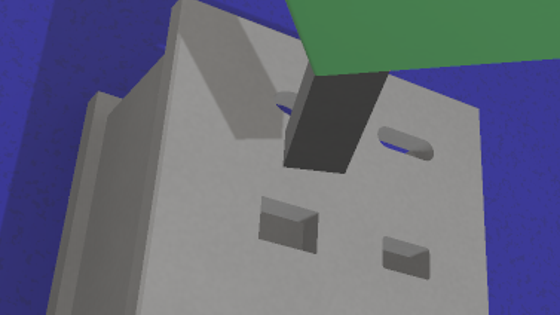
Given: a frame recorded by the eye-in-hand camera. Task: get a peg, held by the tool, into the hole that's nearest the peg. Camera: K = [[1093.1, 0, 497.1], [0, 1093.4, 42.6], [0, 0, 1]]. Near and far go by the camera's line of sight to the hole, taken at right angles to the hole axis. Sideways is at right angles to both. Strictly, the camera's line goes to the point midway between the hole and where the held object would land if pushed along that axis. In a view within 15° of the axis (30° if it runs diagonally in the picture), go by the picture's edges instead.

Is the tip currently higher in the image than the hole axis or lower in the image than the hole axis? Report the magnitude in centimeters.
higher, 0.50 cm

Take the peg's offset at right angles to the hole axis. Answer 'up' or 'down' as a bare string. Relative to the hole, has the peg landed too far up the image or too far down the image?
up

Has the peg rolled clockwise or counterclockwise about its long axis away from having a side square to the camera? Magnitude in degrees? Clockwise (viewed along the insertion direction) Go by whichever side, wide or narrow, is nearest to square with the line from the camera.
counterclockwise, 15°

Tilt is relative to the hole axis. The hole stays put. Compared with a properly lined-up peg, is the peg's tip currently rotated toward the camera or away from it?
The tip is rotated 14° away from the camera.

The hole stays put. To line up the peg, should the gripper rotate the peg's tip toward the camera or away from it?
Rotate the tip 14° toward the camera.

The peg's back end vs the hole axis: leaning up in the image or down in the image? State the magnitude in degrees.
up, 15°

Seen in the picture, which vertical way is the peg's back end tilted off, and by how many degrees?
Up, 15°

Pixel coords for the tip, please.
[314, 153]

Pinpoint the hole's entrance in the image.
[289, 225]

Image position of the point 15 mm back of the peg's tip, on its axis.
[341, 84]

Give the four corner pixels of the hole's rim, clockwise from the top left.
[261, 195], [318, 212], [316, 254], [258, 238]

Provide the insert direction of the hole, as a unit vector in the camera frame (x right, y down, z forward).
[-0.63, 0.48, 0.61]

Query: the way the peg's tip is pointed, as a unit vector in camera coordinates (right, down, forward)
[-0.32, 0.57, 0.76]

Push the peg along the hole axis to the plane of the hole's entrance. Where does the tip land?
[273, 186]
